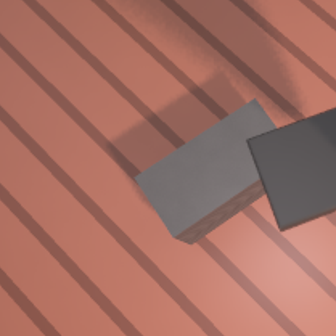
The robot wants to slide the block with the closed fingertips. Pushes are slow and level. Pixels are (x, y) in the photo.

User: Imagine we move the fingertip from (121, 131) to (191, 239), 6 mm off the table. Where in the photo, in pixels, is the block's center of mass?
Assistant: (222, 173)

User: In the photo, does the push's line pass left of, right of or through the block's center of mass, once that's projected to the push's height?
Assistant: Left of it

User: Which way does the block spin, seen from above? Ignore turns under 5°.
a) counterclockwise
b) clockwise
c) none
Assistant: a
